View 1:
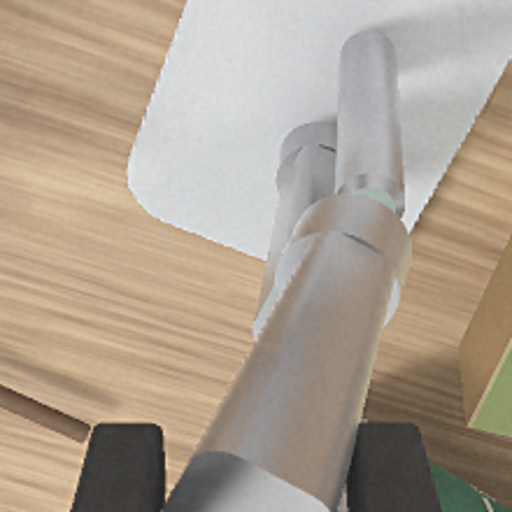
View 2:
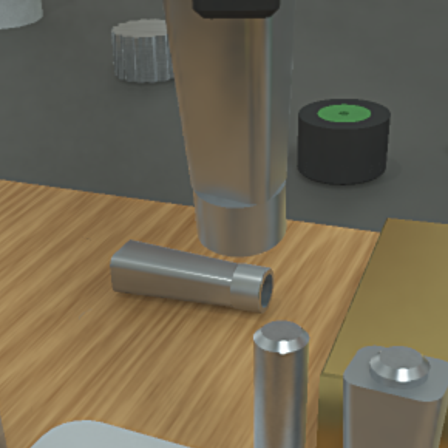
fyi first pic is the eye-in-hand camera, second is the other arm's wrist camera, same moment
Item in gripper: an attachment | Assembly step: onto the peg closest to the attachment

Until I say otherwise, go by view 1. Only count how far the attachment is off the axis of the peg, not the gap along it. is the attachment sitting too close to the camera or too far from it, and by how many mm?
too close to the camera, 6 mm

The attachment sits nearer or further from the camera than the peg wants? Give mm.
Nearer, 6 mm.

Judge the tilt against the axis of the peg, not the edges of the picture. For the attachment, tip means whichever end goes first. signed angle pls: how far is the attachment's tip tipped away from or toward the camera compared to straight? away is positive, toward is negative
+2.0°

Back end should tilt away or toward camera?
away

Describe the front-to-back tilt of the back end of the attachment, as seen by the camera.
Leaning toward the camera

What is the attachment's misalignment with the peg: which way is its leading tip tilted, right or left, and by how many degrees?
Right, 11.1 degrees

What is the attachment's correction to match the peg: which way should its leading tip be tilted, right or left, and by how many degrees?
Left, 11.1 degrees

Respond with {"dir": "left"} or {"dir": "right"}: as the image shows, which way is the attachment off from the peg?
{"dir": "left"}

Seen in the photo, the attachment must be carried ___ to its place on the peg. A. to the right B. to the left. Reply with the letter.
A

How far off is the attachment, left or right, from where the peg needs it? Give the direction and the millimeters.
2 mm left
